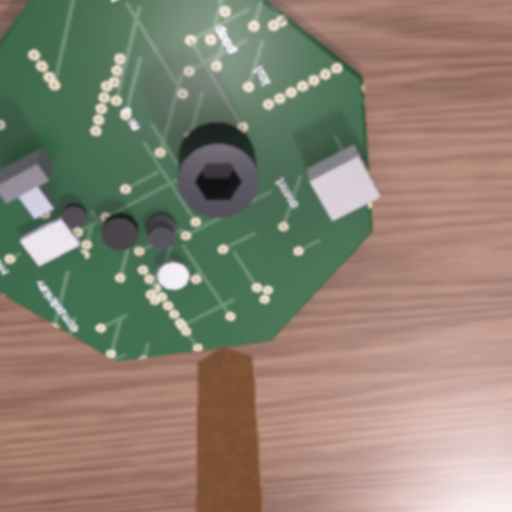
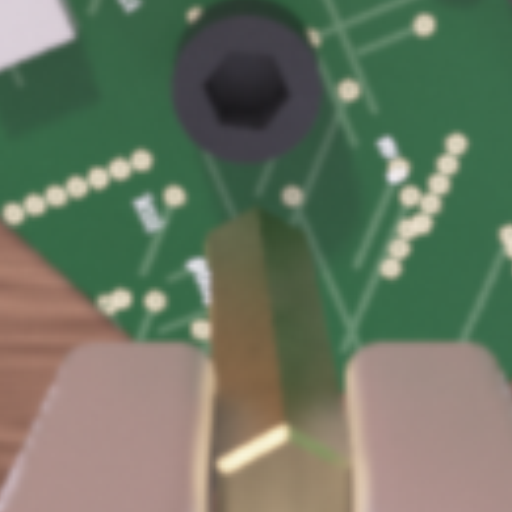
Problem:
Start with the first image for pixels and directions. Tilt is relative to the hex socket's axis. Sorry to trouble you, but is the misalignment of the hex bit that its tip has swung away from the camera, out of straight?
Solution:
No
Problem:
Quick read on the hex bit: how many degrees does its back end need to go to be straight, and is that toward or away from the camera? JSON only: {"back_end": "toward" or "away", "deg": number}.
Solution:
{"back_end": "toward", "deg": 2.4}
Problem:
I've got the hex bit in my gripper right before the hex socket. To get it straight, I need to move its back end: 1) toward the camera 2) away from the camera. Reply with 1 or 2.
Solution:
1
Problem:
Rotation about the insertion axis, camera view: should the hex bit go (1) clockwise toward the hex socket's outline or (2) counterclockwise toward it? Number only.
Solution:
2
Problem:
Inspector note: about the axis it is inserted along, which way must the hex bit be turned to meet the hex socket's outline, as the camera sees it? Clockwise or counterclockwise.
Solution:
counterclockwise
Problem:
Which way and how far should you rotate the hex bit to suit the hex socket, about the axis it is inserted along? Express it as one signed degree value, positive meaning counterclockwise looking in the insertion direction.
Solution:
+23.0°
